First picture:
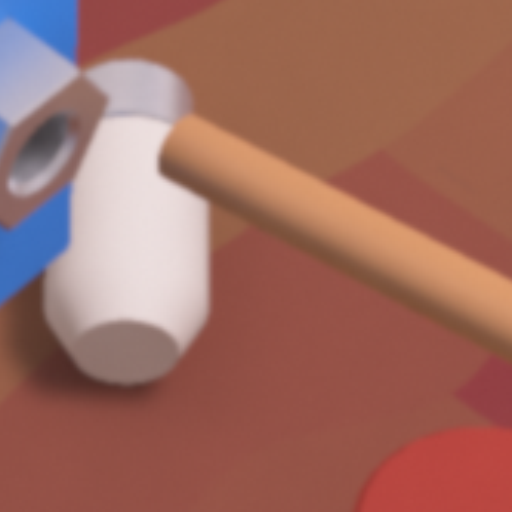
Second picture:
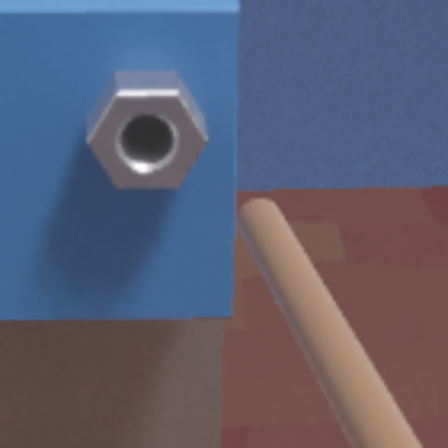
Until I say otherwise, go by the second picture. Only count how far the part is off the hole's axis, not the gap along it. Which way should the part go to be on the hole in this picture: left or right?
left
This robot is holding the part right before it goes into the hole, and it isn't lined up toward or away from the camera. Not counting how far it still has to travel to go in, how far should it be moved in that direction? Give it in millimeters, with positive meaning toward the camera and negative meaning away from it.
+14.9 mm
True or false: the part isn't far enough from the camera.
False
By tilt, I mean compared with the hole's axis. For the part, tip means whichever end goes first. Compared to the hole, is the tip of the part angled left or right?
Left.
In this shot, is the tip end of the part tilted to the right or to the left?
It's tilted to the left.
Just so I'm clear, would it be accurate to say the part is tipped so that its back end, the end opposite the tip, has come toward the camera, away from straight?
Yes
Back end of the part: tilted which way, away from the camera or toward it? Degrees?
Toward the camera, 6°
